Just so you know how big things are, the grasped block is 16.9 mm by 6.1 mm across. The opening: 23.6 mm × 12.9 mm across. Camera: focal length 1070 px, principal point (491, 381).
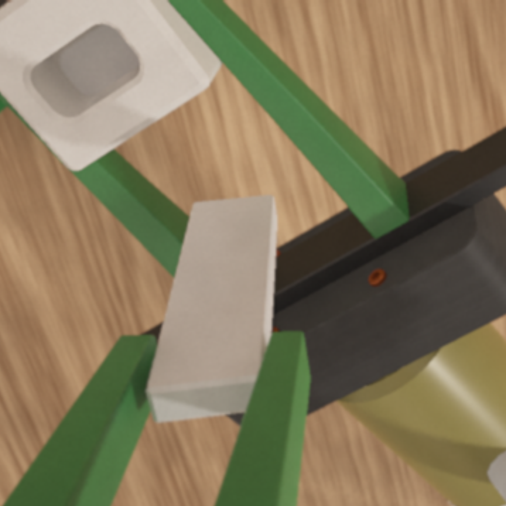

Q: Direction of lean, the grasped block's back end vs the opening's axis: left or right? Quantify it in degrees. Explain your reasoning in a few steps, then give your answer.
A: Tip at (235, 211)
50 mm back along its center line: (220, 312)
If it were straight, that would be at (179, 338)
The difference has a component of 44.1 px right
At about 5.73 px/mm, that's 44.1 / 5.73 = 7.7 mm
Its back end leans asin(7.7 / 50) = 9° that way, so its tip points left
Final answer: Right, 9 deg

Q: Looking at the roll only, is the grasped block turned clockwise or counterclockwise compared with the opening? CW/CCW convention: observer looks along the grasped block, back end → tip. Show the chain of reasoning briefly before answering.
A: Across its tip, its midline runs from (199, 214) to (272, 207)
Matched to the opening, that would run from (206, 230) to (265, 191)
So it's rolled about 28° clockwise
Final answer: Clockwise

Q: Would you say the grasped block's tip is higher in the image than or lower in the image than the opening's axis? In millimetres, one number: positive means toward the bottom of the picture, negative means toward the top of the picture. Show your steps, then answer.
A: Tip at (235, 211), opening at (83, 73)
Gap along the axis ≈ 13.2 mm
Pushed straight in, it lands at (247, 184)
Its miss has a component of 112.6 px toward the bottom of the picture
Scale that way ≈ 4.46 px/mm
Offset = 112.6 / 4.46 = 25.2 mm
Final answer: +25.2

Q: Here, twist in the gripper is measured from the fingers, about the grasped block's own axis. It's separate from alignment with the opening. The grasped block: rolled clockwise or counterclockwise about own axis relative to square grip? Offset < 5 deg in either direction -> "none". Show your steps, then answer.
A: Across its tip, its midline runs from (199, 214) to (272, 207)
Square in the fingers, that would run from (198, 214) to (272, 208)
So it's rolled about 1° counterclockwise
Final answer: none

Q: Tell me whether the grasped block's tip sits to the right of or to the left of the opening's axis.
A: Right

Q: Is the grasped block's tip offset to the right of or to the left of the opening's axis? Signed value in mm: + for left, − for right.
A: -31.2

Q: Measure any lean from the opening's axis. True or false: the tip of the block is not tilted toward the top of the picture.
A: True

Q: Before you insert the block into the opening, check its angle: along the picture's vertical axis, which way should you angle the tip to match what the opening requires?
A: Up

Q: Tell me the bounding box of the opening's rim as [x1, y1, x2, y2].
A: [20, 17, 146, 126]

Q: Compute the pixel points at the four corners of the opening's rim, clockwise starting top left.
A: (20, 76), (104, 17), (146, 71), (63, 126)

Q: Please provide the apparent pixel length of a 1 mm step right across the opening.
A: 4.8

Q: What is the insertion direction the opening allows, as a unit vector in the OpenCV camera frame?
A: [0.00, -0.58, 0.82]
